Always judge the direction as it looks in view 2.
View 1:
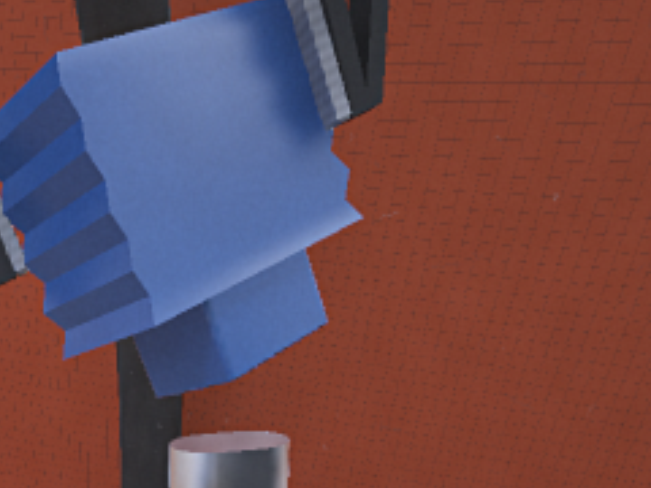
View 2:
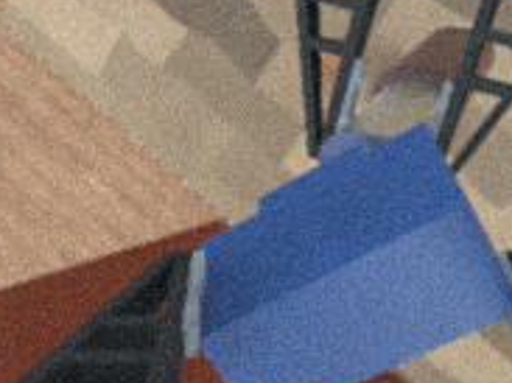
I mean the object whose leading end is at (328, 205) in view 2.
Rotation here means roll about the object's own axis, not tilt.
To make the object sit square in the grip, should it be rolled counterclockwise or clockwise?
Clockwise
